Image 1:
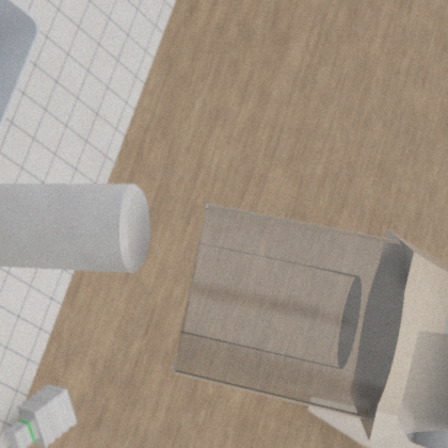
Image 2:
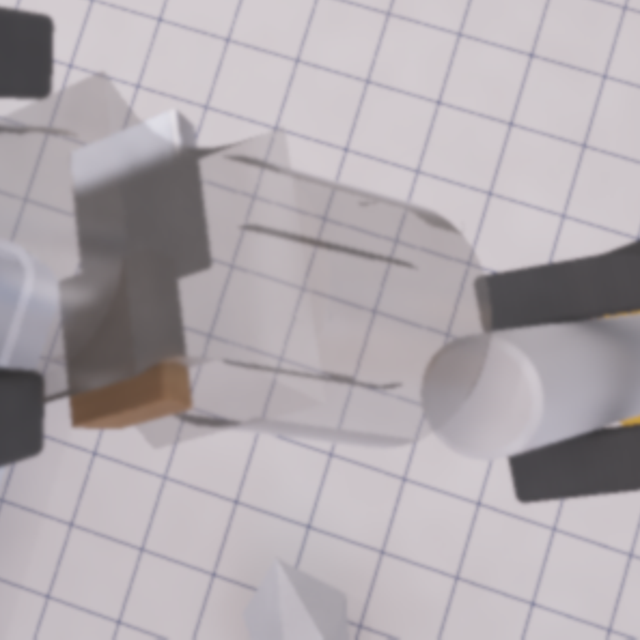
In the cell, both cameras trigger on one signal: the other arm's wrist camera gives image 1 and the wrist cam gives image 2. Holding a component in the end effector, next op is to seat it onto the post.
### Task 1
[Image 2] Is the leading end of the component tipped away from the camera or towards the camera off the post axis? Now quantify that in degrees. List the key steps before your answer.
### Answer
Leading end at (384, 323)
30 mm back along its center line: (175, 280)
If it were straight, that would be at (248, 336)
The difference has a component of 69.9 px away from the camera
At about 10.89 px/mm, that's 69.9 / 10.89 = 6.4 mm
Its tail end leans asin(6.4 / 30) = 12° that way, so its leading end points towards the camera
Final answer: 12° towards

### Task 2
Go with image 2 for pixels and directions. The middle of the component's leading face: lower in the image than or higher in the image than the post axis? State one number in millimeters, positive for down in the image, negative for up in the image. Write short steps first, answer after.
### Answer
Leading end at (384, 323), post at (477, 397)
Gap along the axis ≈ 5.4 mm
Pushed straight on, it lands at (404, 321)
Its miss has a component of 86.3 px up in the image
Scale that way ≈ 10.53 px/mm
Offset = 86.3 / 10.53 = 8.2 mm
Final answer: -8.2

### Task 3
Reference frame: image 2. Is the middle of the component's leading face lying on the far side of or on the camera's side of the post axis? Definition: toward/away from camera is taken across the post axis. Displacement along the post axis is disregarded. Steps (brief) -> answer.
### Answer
Image 2: leading end at (384, 323), post at (477, 397)
Image 1: leading end at (189, 287), post at (138, 228)
Let g be the gap along the axis, d the offset away from image 2's camera, and s the offset downward in image 2
s ≈ -8.2 mm
In image 2 it looks 6.7 mm out along the axis: 0.32 g + 0.94 d + 0.07 s = 6.7
In image 1 it looks 6.9 mm out along the axis: 0.96 g + 0.29 d - 0.01 s = 6.9
Solving: g = 5.3 mm, d = 5.9 mm
Final answer: Far side

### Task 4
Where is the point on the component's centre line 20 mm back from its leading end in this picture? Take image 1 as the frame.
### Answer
(343, 321)

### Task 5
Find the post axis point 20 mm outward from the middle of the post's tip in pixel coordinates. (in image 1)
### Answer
(296, 232)

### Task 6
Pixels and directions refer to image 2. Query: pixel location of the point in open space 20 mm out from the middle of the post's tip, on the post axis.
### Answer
(402, 413)

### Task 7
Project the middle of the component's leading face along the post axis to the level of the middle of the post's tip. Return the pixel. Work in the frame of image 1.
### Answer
(151, 285)

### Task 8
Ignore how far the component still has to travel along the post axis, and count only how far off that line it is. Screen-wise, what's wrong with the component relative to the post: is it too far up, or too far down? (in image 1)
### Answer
It's too far down on the screen.

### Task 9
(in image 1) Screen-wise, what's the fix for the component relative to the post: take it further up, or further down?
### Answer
Take it further up on the screen.

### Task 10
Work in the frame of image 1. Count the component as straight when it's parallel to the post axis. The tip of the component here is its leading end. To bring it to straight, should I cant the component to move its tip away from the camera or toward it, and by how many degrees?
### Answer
Tip away from the camera, 13°

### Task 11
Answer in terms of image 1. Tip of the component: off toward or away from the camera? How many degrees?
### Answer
Toward, 13°
